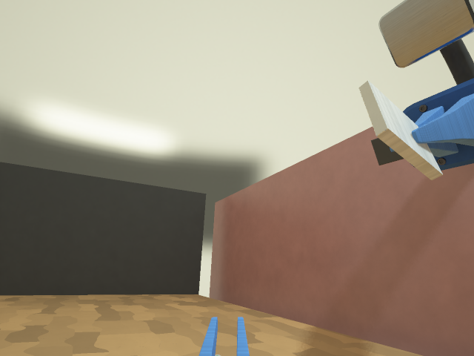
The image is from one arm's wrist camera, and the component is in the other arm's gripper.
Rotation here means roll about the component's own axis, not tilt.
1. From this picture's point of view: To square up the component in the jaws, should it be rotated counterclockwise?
No
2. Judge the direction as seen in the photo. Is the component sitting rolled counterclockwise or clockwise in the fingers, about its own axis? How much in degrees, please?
18° counterclockwise
